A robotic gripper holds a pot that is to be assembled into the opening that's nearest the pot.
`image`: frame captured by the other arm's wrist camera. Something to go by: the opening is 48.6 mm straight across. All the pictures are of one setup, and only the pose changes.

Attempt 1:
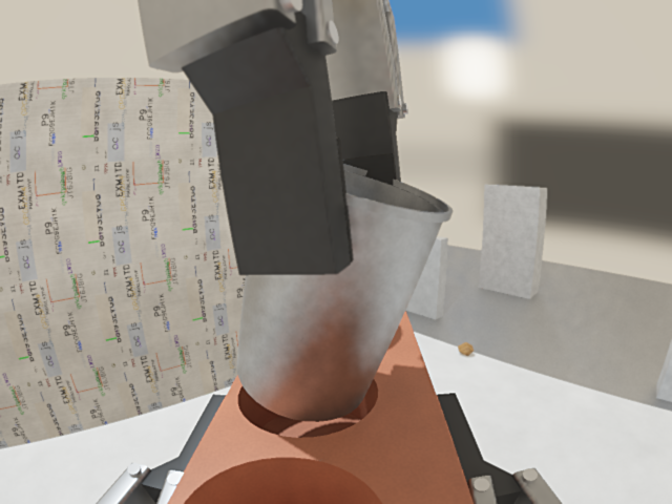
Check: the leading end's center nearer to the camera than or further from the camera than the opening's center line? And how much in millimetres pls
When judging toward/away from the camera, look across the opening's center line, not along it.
further, 1.3 mm
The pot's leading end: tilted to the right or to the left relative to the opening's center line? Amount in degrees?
left, 16°

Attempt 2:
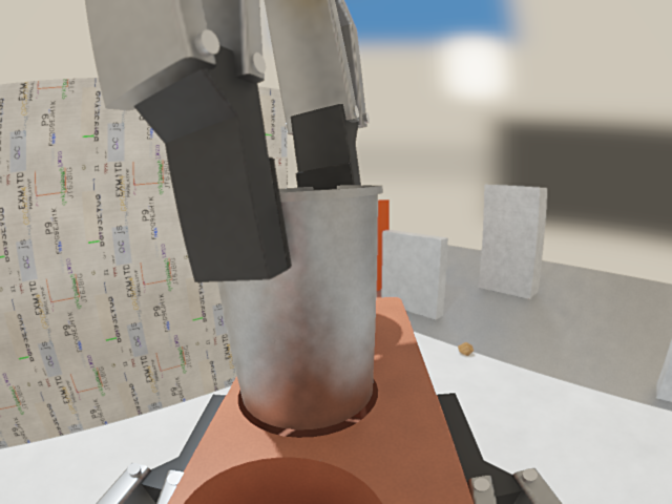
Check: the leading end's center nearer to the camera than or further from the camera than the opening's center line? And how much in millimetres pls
0.0 mm
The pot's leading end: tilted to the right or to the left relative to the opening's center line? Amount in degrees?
0°

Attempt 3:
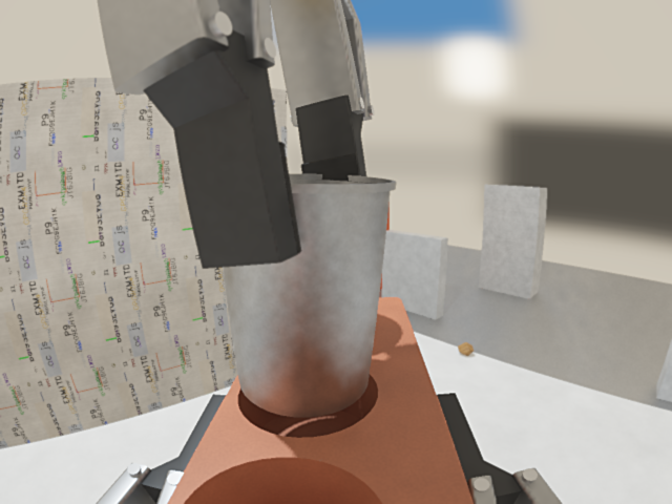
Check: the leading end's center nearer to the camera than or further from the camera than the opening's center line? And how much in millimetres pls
further, 3.2 mm
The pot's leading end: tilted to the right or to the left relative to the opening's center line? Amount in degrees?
left, 4°

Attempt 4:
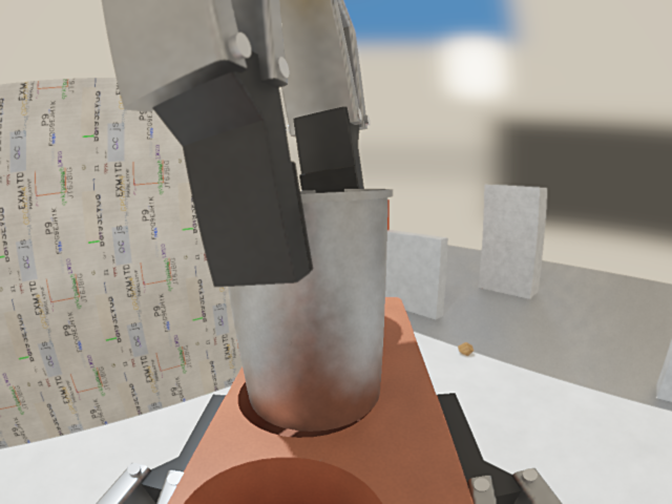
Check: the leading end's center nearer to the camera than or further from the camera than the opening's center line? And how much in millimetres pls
nearer, 0.3 mm
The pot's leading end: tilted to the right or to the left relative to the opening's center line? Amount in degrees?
0°

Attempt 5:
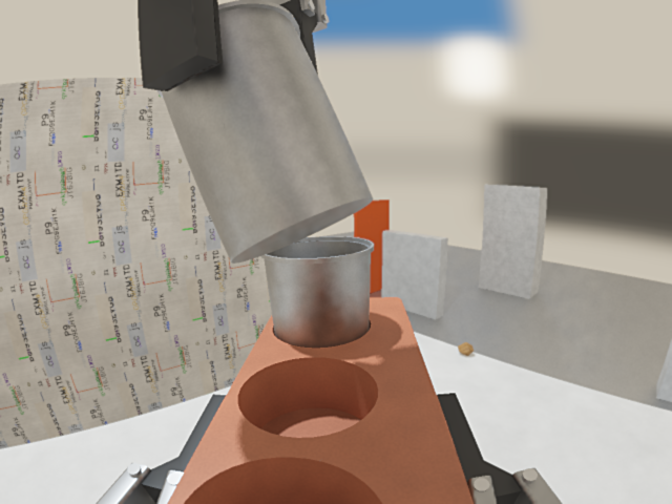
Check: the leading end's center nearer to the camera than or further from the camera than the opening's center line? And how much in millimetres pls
nearer, 1.4 mm
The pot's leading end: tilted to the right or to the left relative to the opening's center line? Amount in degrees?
right, 20°

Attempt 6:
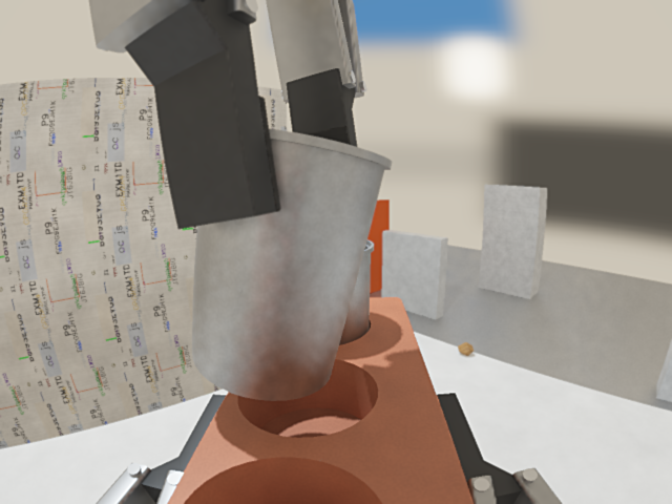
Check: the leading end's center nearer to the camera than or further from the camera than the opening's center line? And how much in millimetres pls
nearer, 1.6 mm
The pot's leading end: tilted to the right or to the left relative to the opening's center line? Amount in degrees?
left, 14°

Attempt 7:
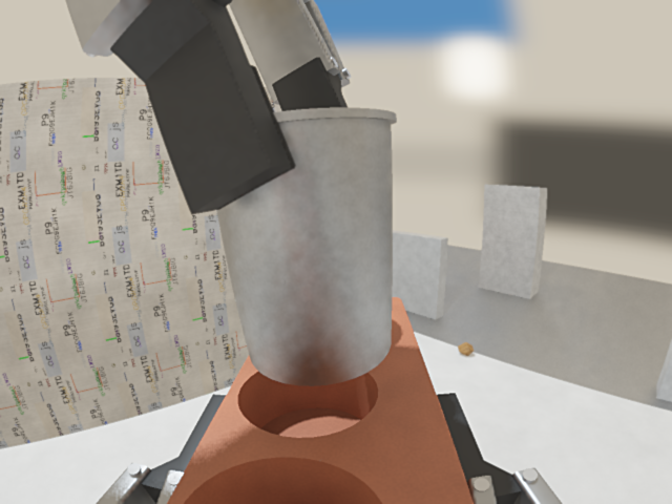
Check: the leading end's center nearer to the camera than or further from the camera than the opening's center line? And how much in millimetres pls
nearer, 2.2 mm
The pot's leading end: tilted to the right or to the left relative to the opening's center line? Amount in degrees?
right, 2°

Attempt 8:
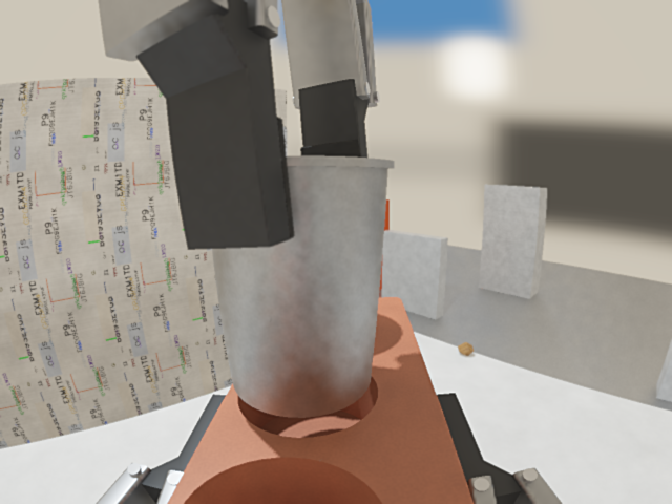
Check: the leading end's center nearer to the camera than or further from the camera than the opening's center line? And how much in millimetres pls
nearer, 3.5 mm
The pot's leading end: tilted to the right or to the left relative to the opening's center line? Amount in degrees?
left, 3°
